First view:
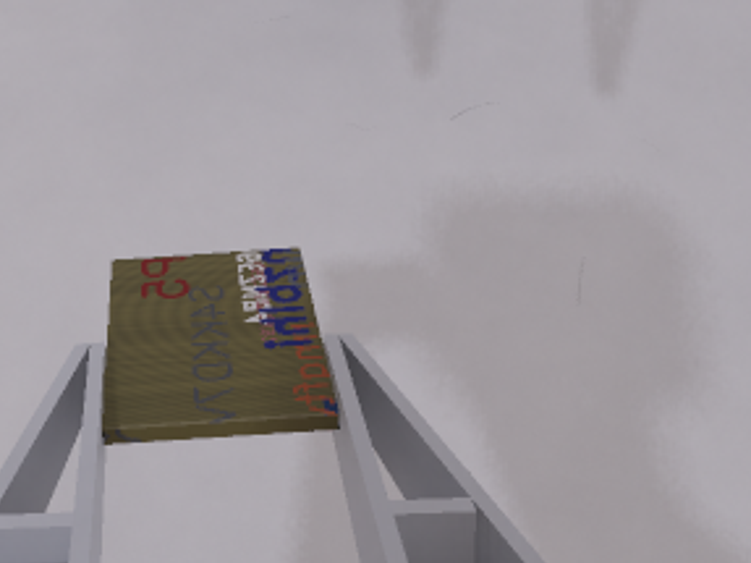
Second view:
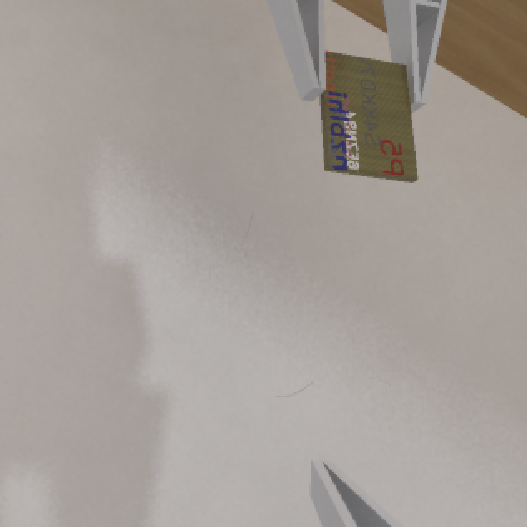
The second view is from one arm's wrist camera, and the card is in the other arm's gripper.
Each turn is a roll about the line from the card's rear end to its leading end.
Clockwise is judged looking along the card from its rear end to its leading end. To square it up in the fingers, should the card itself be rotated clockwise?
Yes
